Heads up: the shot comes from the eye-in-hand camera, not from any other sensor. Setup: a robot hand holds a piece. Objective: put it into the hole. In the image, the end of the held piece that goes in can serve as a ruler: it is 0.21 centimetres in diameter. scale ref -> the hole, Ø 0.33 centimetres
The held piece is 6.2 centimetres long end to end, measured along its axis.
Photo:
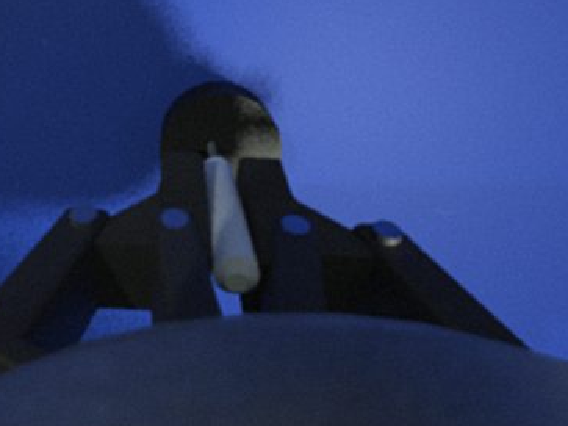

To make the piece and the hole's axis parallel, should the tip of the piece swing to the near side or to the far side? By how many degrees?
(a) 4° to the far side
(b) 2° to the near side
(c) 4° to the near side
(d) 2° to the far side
b
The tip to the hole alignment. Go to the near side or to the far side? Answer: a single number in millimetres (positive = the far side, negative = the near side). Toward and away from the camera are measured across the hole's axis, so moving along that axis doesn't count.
5
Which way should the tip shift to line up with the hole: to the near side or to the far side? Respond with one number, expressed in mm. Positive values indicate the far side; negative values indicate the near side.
5
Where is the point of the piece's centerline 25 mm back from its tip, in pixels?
(217, 179)
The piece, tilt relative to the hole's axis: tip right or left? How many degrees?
0°
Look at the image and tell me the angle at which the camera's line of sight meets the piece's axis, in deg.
20
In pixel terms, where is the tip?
(210, 141)
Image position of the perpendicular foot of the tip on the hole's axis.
(202, 159)
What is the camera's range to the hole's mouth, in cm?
13.0 cm
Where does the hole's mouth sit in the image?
(202, 156)
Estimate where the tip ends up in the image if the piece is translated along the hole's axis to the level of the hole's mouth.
(210, 138)
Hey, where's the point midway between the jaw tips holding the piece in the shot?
(216, 190)
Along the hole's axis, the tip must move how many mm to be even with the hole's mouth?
2 mm
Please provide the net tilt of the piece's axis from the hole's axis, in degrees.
2
